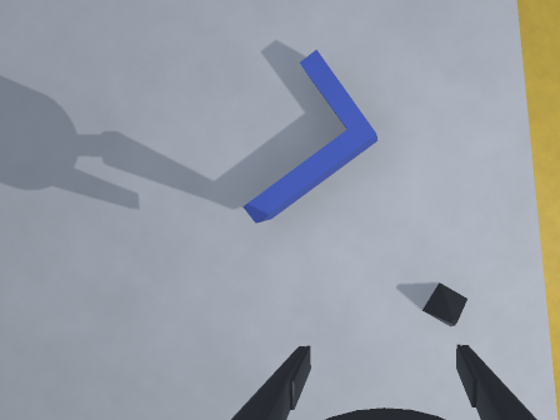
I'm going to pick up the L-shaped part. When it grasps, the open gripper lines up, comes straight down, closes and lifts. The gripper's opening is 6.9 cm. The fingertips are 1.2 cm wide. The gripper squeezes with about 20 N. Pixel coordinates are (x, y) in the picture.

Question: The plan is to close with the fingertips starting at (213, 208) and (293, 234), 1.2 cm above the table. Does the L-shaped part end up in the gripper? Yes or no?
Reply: No
